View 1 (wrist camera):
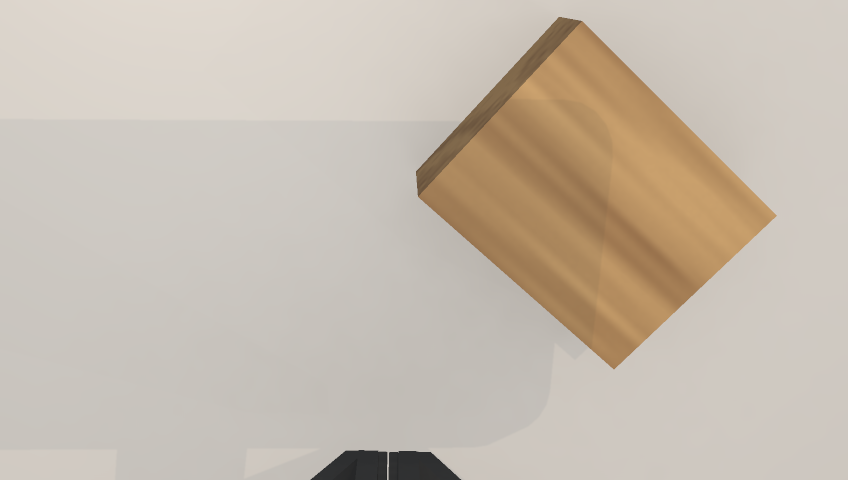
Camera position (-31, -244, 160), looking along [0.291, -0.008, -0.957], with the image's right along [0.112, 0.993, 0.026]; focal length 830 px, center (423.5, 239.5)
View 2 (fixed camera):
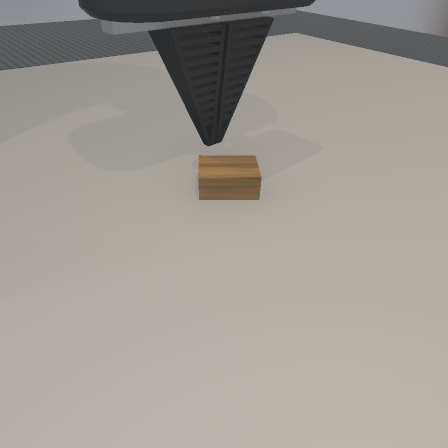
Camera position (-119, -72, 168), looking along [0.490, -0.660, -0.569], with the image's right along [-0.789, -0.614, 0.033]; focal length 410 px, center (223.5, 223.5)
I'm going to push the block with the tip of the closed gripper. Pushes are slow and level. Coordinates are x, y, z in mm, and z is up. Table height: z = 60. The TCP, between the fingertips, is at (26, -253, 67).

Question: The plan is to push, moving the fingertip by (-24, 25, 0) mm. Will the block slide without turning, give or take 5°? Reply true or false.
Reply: false
